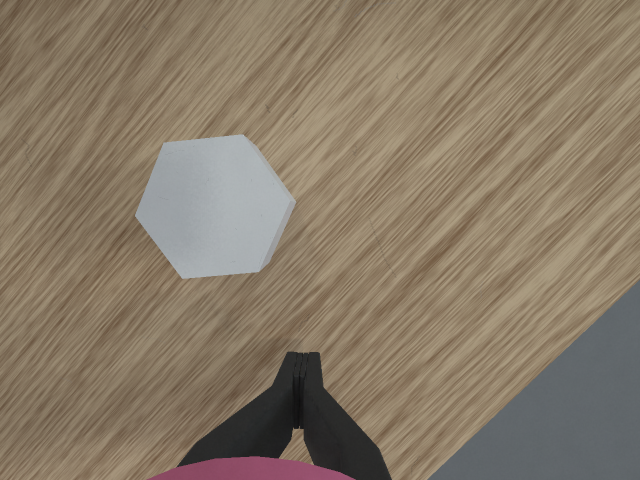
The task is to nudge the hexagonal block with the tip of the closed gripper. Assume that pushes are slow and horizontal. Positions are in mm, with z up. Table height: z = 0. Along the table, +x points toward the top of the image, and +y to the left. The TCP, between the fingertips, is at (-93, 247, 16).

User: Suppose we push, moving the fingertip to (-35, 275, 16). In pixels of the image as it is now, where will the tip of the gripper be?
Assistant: (233, 239)

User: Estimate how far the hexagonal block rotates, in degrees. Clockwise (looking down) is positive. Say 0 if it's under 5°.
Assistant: 0
